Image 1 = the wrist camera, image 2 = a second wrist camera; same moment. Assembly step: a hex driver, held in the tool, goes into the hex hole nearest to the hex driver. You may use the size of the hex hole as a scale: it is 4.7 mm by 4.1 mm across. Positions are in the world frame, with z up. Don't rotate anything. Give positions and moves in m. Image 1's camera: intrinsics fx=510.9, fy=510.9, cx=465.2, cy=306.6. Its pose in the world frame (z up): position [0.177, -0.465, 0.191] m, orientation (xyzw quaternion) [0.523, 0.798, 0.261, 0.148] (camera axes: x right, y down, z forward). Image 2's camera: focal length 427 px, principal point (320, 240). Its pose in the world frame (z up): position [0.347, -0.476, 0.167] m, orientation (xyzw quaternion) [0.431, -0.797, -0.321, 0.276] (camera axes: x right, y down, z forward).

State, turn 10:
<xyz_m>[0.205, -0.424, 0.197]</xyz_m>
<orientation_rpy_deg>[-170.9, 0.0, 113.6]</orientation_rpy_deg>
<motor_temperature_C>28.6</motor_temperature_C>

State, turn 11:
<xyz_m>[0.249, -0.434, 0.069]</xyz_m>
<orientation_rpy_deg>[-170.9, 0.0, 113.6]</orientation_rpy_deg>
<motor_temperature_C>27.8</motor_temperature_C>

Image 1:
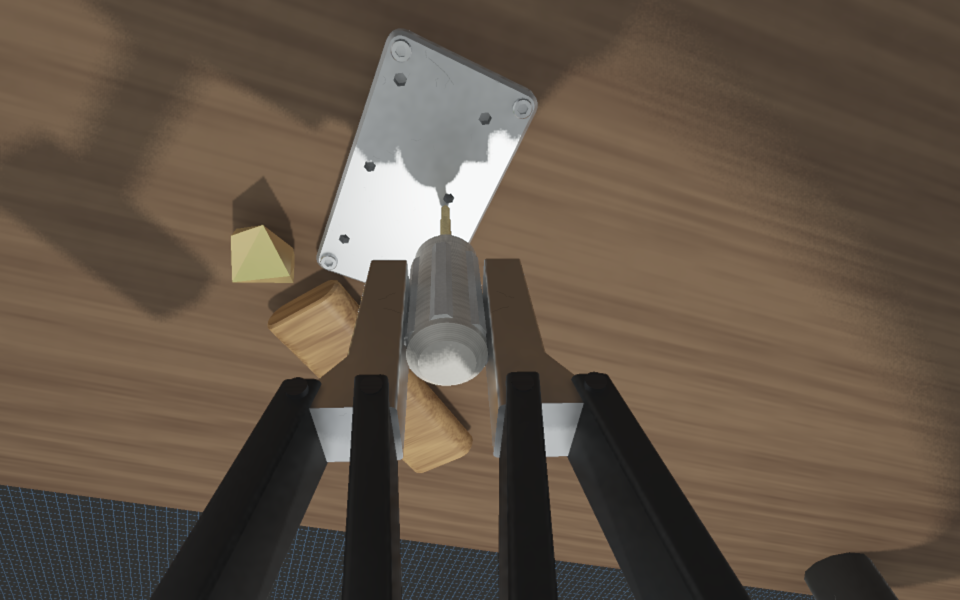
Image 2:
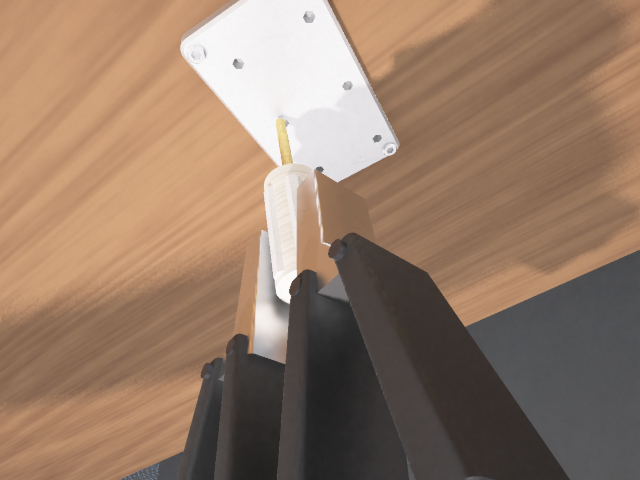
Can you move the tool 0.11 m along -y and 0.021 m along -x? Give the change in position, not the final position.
[-0.021, -0.110, 0.000]
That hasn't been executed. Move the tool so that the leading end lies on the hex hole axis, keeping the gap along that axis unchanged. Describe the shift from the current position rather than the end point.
[-0.004, 0.000, 0.000]
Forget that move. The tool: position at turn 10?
[0.205, -0.424, 0.197]
